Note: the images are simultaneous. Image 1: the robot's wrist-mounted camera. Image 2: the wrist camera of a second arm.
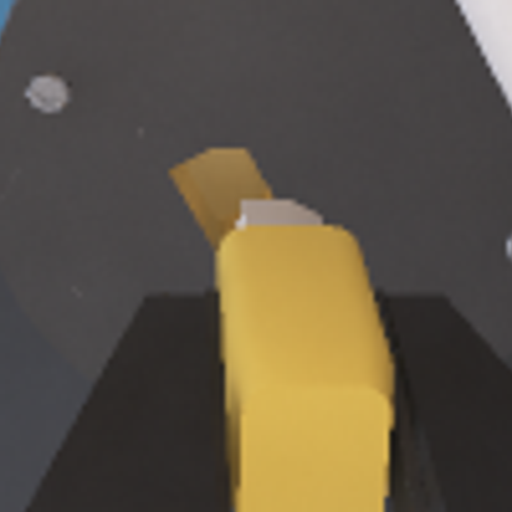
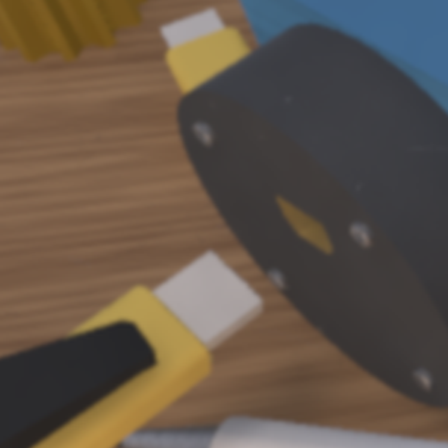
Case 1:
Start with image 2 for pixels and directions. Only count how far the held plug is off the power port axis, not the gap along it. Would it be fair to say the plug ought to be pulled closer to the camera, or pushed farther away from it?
pulled
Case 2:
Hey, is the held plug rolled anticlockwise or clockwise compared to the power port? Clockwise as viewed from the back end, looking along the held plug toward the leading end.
clockwise
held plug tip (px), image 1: (278, 252)
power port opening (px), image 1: (229, 199)
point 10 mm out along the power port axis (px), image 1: (232, 230)
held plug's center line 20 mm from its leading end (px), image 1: (291, 331)
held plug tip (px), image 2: (237, 284)
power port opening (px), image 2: (306, 227)
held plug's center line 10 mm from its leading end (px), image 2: (192, 317)
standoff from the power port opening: 15.3 mm
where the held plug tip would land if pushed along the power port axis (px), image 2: (303, 235)
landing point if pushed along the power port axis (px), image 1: (270, 202)
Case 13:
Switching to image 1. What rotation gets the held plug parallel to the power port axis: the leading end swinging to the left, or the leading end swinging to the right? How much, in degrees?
0°
